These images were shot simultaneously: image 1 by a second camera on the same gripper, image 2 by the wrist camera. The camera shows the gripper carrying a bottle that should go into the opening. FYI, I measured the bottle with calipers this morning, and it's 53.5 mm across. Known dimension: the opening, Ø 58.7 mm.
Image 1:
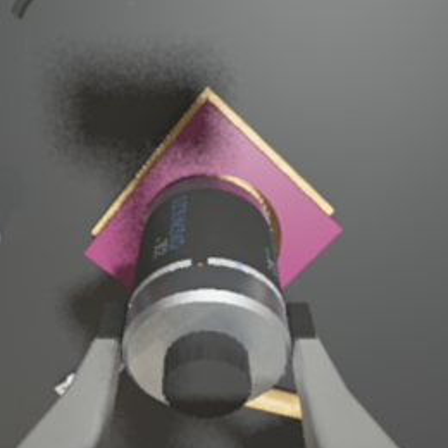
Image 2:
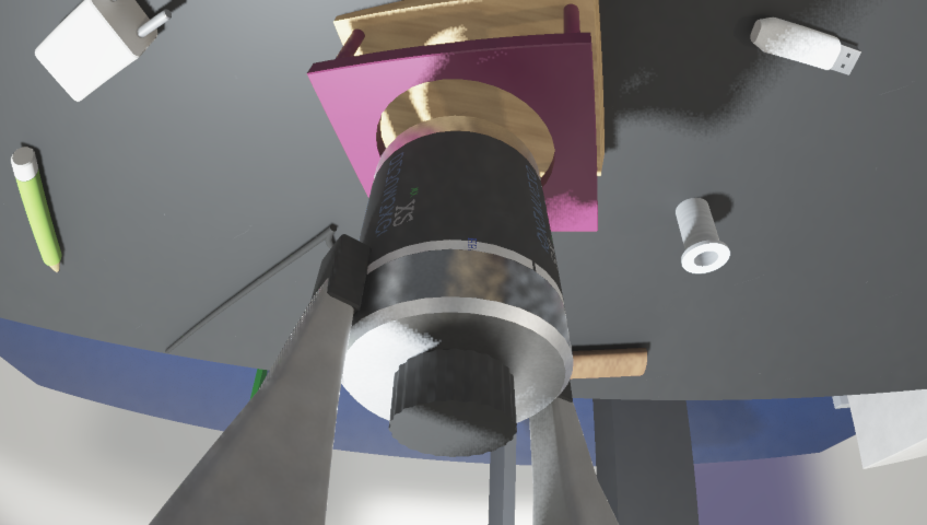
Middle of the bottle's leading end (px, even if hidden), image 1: (206, 234)
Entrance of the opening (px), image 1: (215, 243)
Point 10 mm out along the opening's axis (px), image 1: (215, 250)
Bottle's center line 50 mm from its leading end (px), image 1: (206, 311)
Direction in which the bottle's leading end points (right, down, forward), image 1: [0.00, -0.67, 0.74]
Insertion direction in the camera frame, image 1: [0.00, -0.47, 0.88]
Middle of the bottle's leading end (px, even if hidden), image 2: (457, 185)
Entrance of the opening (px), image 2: (463, 153)
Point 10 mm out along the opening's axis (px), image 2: (458, 175)
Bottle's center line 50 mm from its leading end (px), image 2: (455, 302)
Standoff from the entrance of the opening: 7.7 mm
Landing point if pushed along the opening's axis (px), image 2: (461, 169)
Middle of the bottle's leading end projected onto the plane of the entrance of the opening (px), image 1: (206, 228)

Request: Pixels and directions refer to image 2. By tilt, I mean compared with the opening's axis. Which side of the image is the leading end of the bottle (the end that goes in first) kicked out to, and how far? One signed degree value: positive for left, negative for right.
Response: 7°

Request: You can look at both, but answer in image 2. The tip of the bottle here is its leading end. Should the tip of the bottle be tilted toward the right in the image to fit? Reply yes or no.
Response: yes

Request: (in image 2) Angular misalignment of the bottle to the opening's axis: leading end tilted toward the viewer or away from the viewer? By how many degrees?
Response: Away, 13 degrees

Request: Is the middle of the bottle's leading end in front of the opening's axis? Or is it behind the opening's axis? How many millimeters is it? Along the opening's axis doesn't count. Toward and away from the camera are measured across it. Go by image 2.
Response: Behind, 7.5 mm

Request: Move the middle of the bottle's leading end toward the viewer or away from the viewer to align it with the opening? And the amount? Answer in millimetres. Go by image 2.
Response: Toward, 7.5 mm

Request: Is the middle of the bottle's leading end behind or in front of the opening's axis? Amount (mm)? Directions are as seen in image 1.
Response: In front, 6.6 mm

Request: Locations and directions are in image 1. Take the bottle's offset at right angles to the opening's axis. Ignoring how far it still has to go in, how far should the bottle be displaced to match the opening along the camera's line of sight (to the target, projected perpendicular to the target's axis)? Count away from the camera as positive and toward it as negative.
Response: +6.6 mm

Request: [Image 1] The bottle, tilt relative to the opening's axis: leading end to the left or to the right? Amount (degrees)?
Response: 0 degrees
